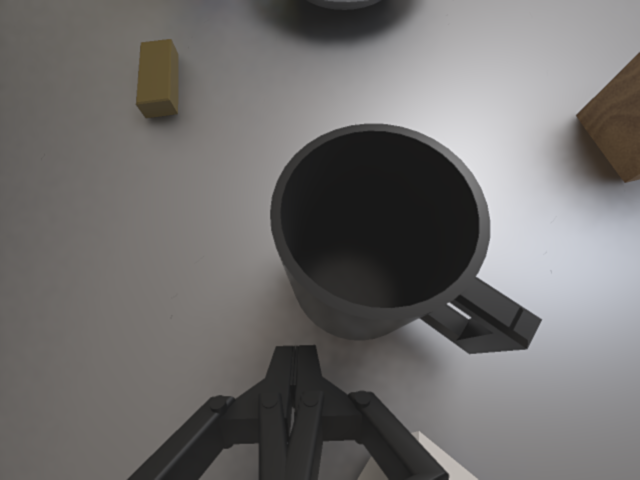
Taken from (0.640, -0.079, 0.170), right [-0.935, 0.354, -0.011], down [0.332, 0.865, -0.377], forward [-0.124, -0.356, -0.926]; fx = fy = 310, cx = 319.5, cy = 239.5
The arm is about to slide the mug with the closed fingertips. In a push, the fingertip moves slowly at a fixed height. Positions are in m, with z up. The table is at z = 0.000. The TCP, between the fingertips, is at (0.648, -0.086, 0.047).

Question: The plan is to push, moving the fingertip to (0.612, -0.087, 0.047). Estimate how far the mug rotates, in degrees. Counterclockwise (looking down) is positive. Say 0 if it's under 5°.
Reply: 18

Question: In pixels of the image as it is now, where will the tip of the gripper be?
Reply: (383, 319)

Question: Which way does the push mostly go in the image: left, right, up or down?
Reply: right
